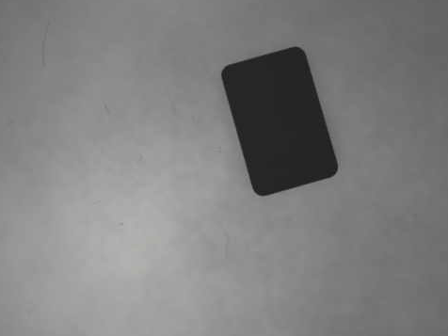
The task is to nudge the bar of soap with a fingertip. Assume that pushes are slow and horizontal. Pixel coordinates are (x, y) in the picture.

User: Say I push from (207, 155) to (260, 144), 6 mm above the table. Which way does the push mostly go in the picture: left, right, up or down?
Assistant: right

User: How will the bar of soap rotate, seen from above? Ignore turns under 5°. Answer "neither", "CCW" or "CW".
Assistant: CCW
